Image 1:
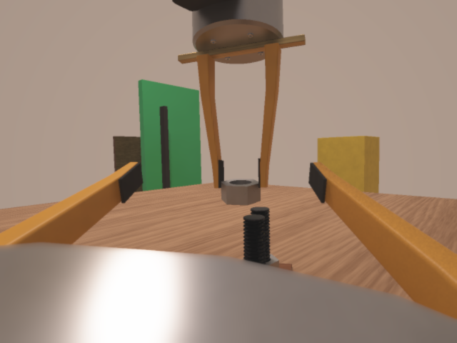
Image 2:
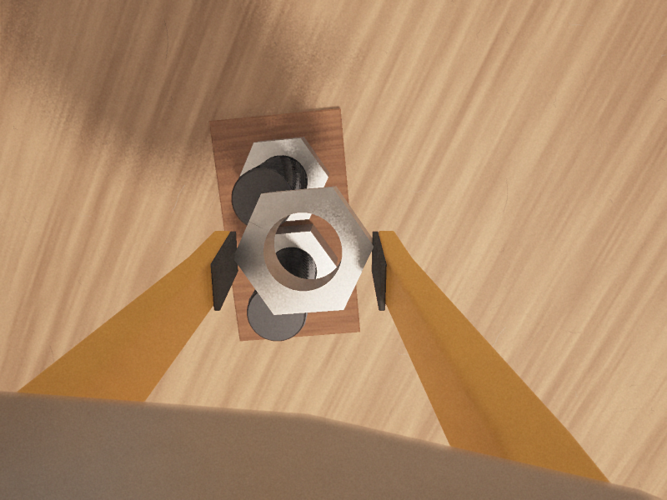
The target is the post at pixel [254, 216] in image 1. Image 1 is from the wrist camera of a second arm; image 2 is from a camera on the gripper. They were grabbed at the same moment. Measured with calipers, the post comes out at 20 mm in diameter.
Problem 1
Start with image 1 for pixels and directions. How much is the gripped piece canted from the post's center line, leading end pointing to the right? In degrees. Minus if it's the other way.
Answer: 0

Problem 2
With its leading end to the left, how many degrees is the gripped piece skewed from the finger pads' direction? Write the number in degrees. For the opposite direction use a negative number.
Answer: 3

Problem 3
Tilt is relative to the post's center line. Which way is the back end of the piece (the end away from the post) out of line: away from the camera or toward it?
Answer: Toward it

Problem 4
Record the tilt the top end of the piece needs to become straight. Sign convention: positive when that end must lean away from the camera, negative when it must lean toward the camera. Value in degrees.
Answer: 6°

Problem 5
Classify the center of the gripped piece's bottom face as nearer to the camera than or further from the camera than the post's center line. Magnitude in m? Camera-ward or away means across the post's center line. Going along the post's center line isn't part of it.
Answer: 0.015 m further
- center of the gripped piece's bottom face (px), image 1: (240, 200)
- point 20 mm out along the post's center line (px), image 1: (253, 193)
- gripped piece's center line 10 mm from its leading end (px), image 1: (240, 189)
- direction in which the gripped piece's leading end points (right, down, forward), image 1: [0.02, 0.98, 0.17]
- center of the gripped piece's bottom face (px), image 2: (309, 244)
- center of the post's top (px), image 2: (261, 199)
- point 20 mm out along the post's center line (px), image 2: (250, 210)
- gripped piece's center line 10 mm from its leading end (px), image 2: (305, 248)
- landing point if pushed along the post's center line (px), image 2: (312, 235)
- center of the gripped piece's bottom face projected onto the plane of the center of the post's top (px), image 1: (240, 213)

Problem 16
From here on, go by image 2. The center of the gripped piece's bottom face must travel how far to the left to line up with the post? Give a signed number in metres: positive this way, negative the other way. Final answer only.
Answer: 0.015

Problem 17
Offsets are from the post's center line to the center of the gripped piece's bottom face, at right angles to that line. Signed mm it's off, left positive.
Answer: -15 mm
